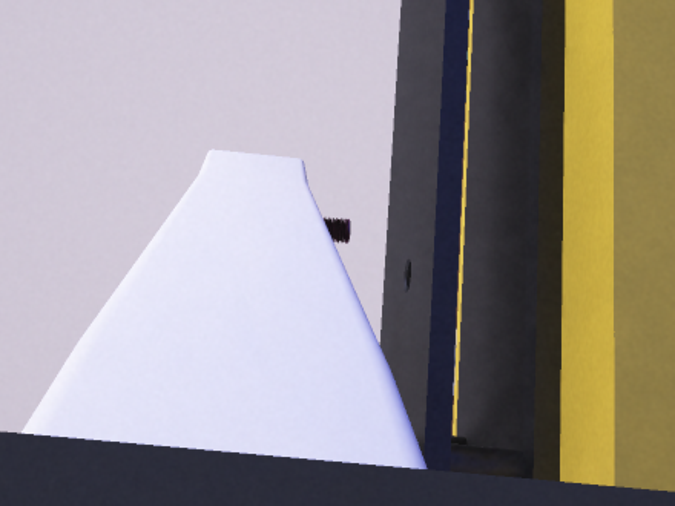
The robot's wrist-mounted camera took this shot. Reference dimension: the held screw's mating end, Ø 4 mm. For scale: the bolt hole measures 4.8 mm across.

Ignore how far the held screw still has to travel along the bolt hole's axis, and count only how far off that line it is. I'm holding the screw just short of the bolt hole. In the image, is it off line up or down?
up
